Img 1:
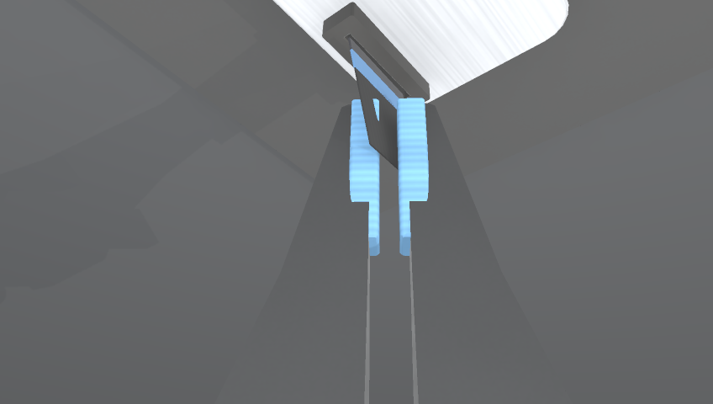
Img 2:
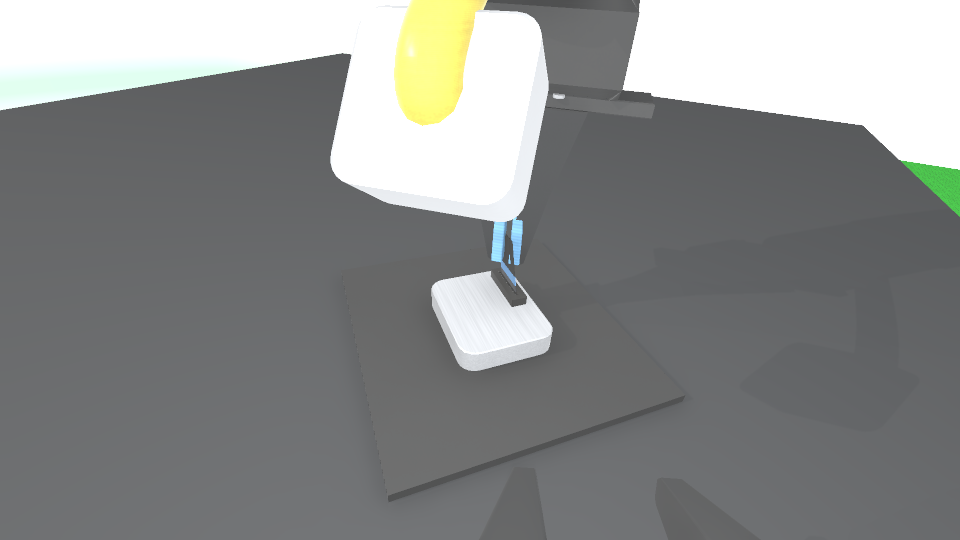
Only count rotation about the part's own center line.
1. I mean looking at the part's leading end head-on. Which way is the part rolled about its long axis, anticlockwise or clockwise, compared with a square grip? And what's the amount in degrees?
Clockwise, 32 degrees
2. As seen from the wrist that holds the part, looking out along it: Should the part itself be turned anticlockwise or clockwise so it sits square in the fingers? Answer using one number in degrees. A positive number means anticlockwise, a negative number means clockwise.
-32
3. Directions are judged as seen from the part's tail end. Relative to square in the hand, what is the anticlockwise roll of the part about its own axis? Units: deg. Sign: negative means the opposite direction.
32
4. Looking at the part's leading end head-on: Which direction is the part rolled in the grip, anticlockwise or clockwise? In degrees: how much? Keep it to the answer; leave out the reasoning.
Clockwise, 32 degrees
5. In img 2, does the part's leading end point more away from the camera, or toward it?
Away
